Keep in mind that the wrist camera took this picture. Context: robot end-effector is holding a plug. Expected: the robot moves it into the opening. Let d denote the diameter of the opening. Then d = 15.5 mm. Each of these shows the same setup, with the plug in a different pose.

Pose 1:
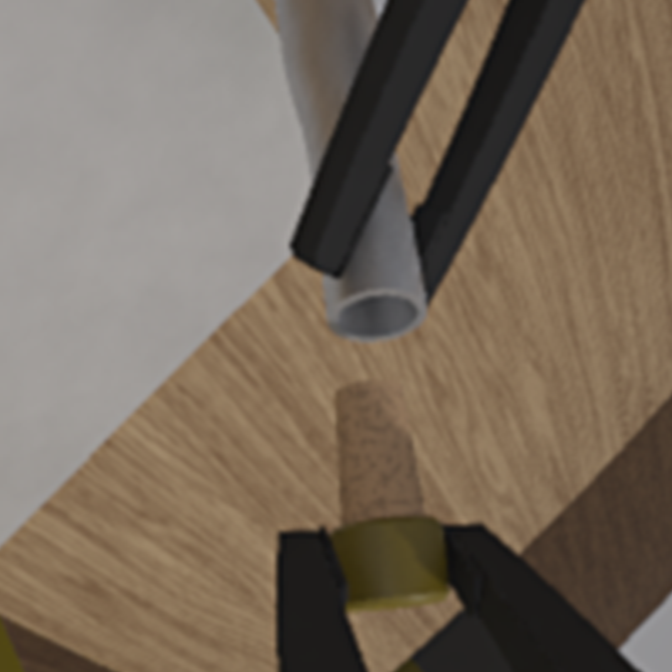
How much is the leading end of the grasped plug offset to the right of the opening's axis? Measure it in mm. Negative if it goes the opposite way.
-3.5

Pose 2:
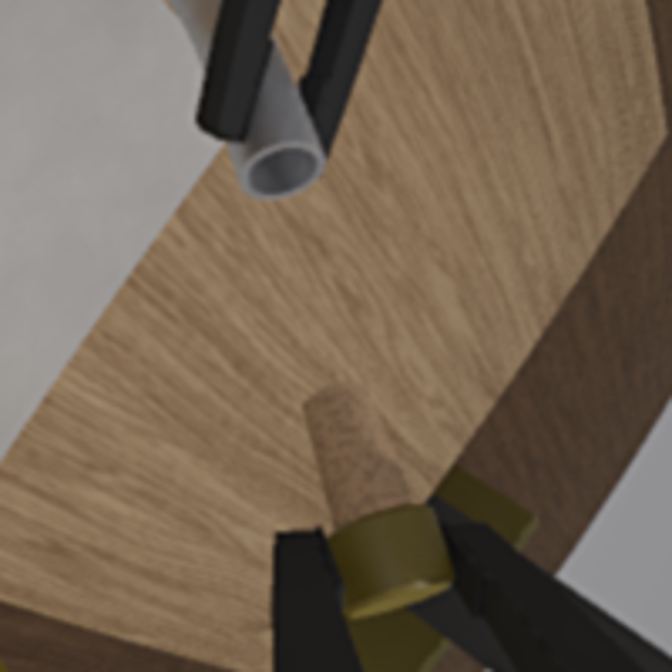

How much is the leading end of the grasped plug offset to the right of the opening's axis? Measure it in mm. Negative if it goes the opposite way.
-4.5

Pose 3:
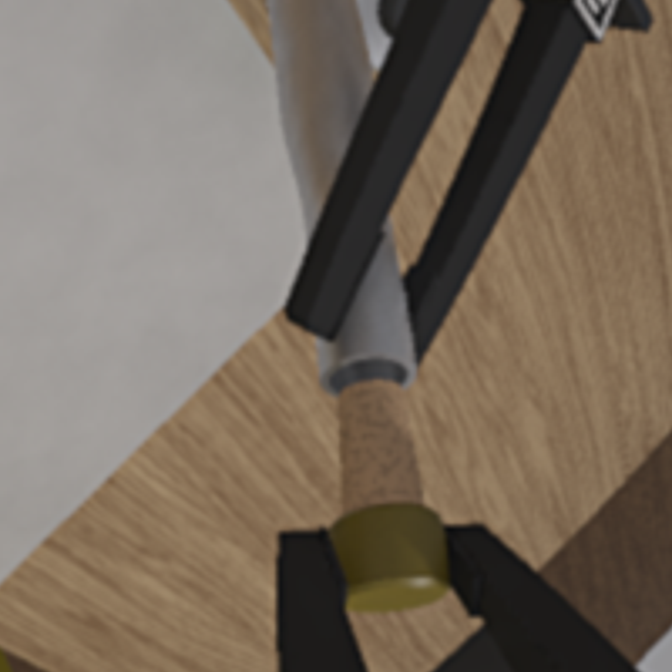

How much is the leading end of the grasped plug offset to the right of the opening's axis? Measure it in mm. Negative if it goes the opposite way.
0.0

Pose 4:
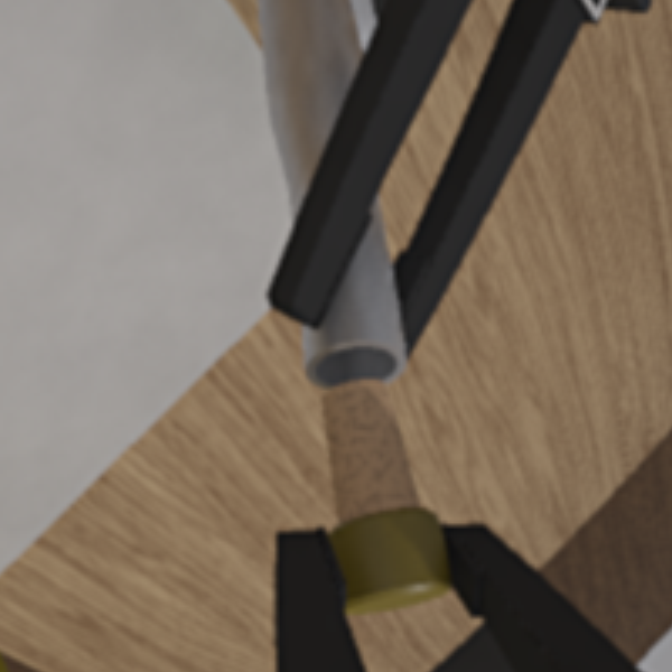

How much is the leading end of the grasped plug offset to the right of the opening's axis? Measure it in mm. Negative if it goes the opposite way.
-0.9

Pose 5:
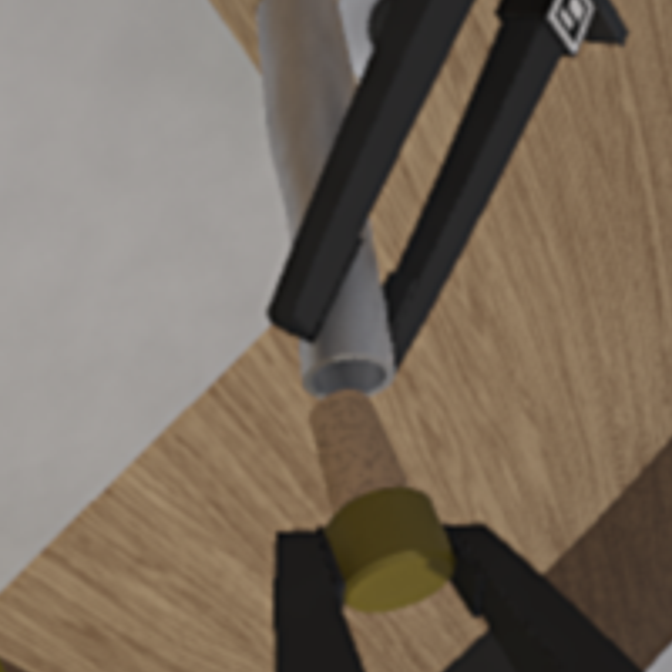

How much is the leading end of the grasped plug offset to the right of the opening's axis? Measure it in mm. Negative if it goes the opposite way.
-2.3

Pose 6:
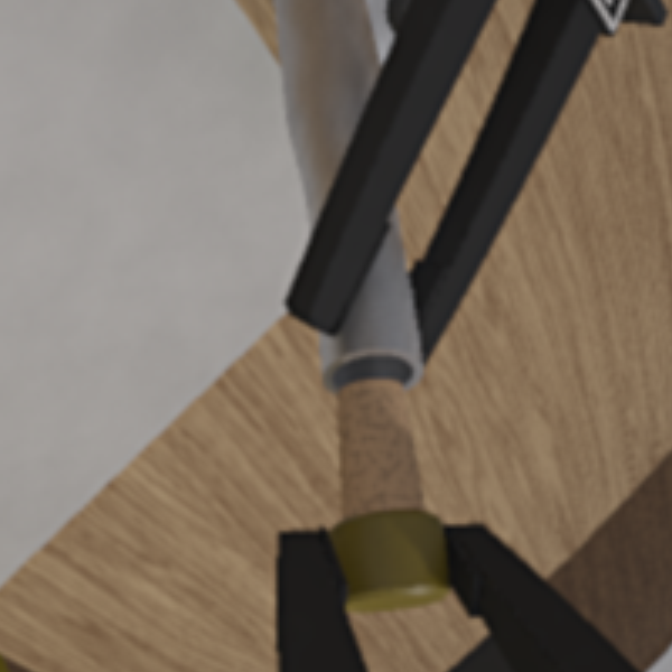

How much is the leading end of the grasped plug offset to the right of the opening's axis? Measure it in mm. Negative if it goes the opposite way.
-0.8

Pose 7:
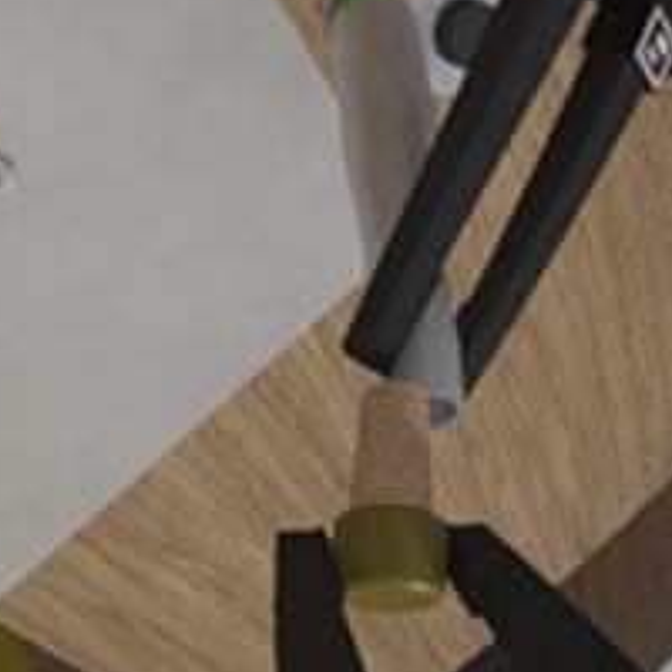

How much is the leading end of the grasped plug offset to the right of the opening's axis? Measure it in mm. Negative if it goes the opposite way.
-4.5

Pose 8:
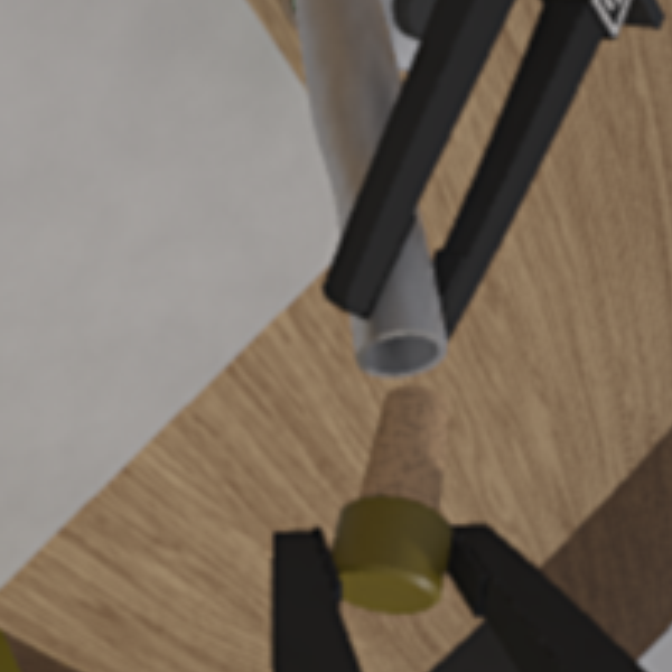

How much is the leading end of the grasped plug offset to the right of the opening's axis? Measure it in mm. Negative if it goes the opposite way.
1.5
